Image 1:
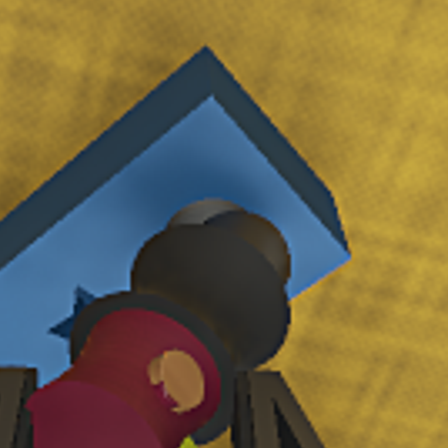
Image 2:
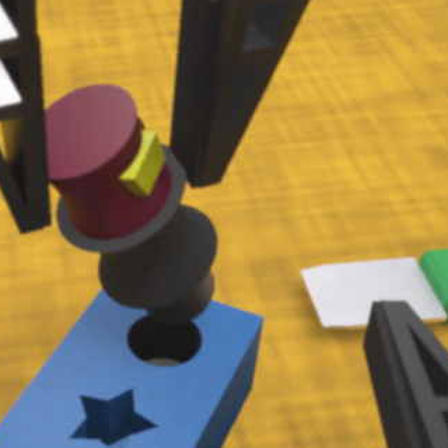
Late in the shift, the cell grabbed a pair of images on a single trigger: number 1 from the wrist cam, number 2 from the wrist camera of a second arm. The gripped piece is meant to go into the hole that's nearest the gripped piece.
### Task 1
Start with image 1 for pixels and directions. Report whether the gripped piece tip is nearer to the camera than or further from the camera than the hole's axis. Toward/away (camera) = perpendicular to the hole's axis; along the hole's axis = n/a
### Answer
Nearer

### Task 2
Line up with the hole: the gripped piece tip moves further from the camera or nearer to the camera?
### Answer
Further

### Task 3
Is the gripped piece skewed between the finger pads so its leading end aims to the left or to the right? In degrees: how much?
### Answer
Right, 24°

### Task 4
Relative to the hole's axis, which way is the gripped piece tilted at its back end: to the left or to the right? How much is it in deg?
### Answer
Left, 25°

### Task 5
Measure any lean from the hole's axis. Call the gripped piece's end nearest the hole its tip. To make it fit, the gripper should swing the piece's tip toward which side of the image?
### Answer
Left
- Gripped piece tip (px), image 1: (246, 251)
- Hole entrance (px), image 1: (210, 244)
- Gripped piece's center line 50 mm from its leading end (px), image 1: (121, 411)
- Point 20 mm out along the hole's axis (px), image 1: (214, 299)
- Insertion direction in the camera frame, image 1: [0.09, -0.59, 0.80]
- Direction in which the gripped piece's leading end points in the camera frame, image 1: [0.49, -0.56, 0.66]
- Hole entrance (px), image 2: (164, 338)
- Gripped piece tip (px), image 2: (181, 295)
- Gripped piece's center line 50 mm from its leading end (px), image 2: (99, 162)
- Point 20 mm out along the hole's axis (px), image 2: (166, 278)
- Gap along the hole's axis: 9.3 mm
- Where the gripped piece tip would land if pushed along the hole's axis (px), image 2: (179, 322)
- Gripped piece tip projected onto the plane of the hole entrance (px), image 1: (243, 227)

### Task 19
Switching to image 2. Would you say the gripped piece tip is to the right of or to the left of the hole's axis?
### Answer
Right
